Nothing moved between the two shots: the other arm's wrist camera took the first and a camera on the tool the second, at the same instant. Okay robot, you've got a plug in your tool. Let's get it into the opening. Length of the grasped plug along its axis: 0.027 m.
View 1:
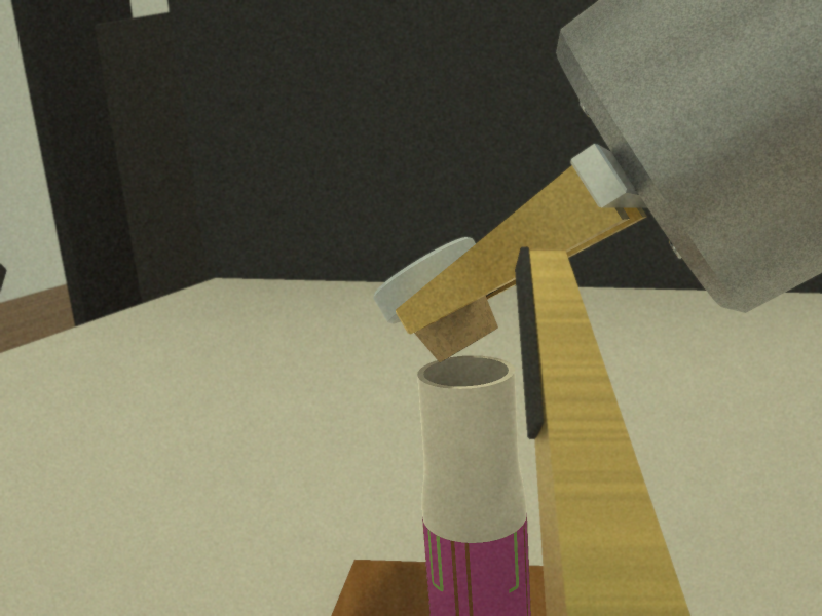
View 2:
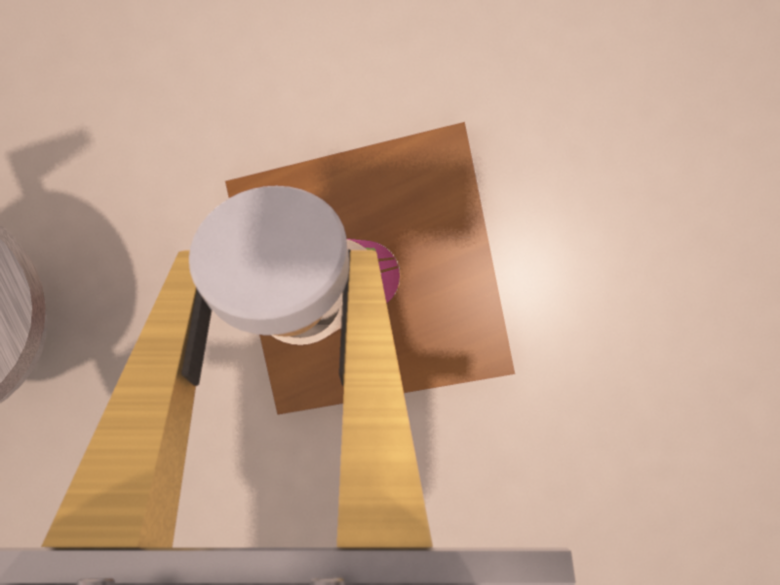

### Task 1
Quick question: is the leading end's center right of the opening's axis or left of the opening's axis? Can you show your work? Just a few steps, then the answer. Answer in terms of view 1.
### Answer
Leading end at (469, 345), opening at (465, 371)
Gap along the axis ≈ 8.0 mm
Pushed straight in, it lands at (470, 371)
Its miss has a component of 4.7 px right
Scale that way ≈ 3.44 px/mm
Offset = 4.7 / 3.44 = 1.4 mm
=> Right
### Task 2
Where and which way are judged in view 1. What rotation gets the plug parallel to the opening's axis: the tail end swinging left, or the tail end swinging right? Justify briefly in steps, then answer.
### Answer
Leading end at (469, 345)
20 mm back along its center line: (433, 286)
If it were straight, that would be at (465, 277)
The difference has a component of 32.5 px left
At about 3.5 px/mm, that's 32.5 / 3.5 = 9.3 mm
Its tail end leans asin(9.3 / 20) = 28° that way, so its leading end points right
=> Right
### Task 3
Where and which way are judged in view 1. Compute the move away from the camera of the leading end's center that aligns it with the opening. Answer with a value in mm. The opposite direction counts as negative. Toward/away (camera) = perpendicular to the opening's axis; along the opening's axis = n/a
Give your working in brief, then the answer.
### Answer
View 1: leading end at (469, 345), opening at (465, 371)
View 2: leading end at (288, 301), opening at (298, 293)
Let g be the gap along the axis, d the offset away from view 1's camera, and s the offset to the right in view 1
s ≈ 1.4 mm
In view 1 it looks 7.4 mm out along the axis: 0.94 g + 0.34 d = 7.4
In view 2 it looks 2.8 mm out along the axis: 0.32 g - 0.95 d - 0.06 s = 2.8
Solving: g = 8.0 mm, d = -0.3 mm
=> 0.3
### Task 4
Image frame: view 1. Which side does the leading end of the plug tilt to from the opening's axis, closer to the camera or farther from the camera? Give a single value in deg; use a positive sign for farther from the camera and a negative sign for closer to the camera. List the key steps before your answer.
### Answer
If it were straight, the plug would be seen about 72° from end-on
It's seen about 91° from end-on
Its tail end leans 91 - 72 = 19° farther from the camera, so its leading end points closer to the camera
=> -19
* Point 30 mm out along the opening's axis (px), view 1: (459, 270)
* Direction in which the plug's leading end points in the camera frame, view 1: [0.51, 0.85, -0.09]
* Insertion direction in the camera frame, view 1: [0.07, 0.97, 0.25]
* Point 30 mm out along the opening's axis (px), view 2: (255, 304)
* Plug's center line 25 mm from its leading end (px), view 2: (269, 249)
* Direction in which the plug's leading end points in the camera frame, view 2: [0.00, 0.46, 0.89]
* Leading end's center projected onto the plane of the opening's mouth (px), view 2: (298, 298)
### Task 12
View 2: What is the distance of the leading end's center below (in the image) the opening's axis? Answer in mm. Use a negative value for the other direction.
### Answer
1.4
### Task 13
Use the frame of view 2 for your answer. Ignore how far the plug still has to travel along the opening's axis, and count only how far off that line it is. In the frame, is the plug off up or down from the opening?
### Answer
down
